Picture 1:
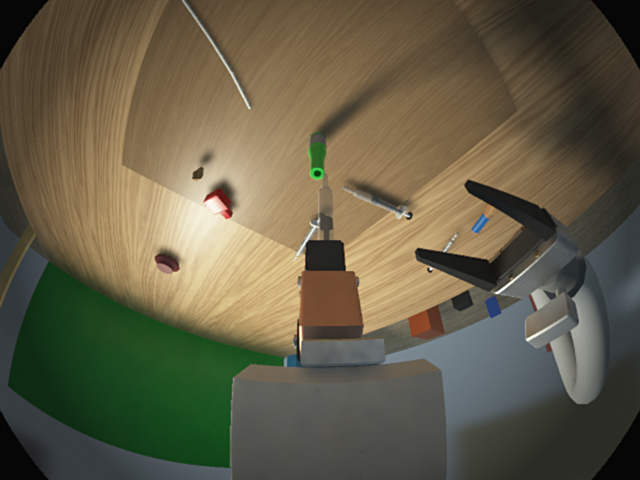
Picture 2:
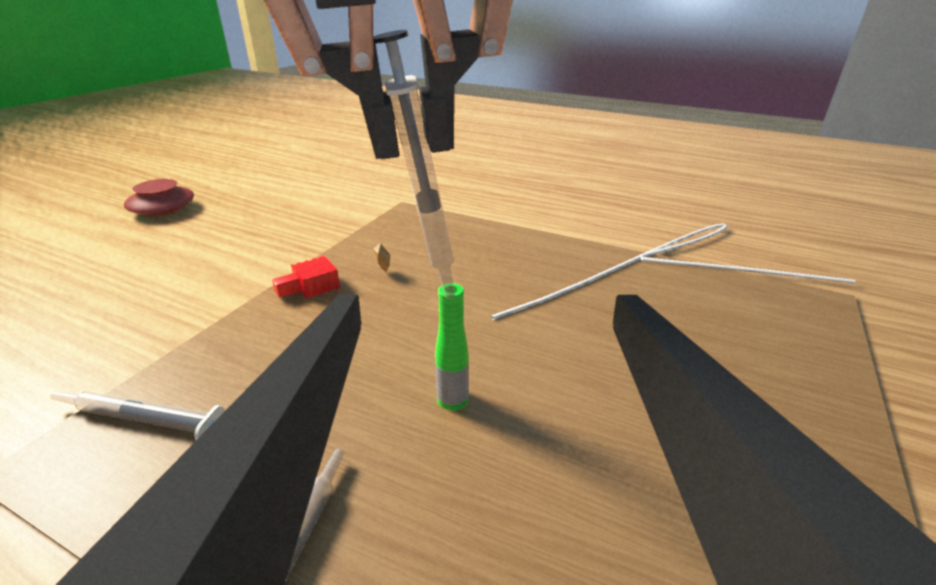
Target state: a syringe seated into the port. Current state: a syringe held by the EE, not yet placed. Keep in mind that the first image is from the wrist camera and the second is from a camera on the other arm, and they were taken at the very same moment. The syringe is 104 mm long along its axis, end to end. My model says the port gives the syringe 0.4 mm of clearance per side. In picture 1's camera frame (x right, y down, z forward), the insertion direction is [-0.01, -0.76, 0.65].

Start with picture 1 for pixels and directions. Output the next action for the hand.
Swing the syringe's back end 10 degrees to the near side, pivoting on its tip. Move the syringe 5.8 mm left and 1.5 mm to the near side. Then slide it straight in.
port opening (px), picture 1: [317, 173]
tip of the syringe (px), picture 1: [325, 175]
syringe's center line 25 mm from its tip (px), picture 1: [325, 199]
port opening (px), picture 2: [451, 289]
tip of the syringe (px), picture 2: [450, 295]
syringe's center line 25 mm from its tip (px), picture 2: [438, 246]
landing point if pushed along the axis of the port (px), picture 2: [450, 296]
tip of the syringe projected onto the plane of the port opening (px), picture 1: [325, 175]

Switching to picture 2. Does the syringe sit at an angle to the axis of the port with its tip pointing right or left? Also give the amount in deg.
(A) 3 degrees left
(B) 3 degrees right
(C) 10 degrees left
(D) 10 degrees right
D

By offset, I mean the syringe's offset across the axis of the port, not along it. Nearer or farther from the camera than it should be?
nearer

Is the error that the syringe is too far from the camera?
No
